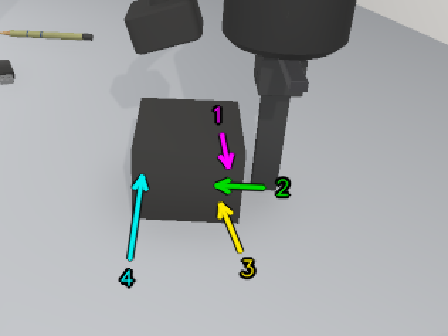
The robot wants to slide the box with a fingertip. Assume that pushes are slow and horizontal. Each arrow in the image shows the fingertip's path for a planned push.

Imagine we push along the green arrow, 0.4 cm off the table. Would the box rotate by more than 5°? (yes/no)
no

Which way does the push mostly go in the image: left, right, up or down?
left

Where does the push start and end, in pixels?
From [263, 187] to [217, 185]
